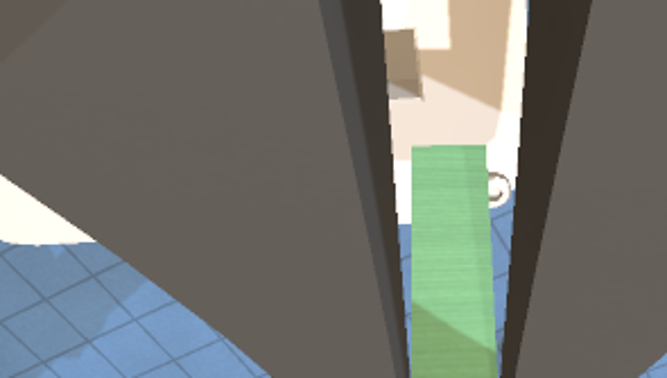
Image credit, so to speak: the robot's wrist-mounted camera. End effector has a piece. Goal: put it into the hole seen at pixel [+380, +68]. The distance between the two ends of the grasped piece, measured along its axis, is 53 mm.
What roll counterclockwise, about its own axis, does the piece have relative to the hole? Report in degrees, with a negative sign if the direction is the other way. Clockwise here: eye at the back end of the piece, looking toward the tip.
-4.0
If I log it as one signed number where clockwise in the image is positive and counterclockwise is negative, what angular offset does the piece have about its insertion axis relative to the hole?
4.0°
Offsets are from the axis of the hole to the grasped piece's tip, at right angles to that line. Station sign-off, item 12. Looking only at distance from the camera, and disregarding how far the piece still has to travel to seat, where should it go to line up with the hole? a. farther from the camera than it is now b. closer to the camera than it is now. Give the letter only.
b
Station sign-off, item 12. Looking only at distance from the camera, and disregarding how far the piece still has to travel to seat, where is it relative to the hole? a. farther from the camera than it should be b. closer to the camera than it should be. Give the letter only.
a
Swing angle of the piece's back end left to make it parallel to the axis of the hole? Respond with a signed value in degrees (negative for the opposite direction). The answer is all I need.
1.8
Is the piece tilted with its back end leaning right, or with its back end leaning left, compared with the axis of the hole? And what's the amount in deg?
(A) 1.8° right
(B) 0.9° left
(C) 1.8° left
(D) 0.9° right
A
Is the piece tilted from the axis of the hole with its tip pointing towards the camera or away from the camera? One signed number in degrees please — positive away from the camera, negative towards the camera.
-10.4
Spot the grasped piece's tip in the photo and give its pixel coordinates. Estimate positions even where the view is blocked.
[448, 173]
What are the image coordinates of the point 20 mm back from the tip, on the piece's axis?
[451, 295]
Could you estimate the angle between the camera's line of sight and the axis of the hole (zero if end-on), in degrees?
28.9
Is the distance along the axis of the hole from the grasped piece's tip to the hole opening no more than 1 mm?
No
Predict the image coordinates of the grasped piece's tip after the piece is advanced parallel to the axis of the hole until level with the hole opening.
[449, 88]
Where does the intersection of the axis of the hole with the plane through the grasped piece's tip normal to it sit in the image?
[374, 153]
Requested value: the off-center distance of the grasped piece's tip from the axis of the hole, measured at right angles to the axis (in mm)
9.8
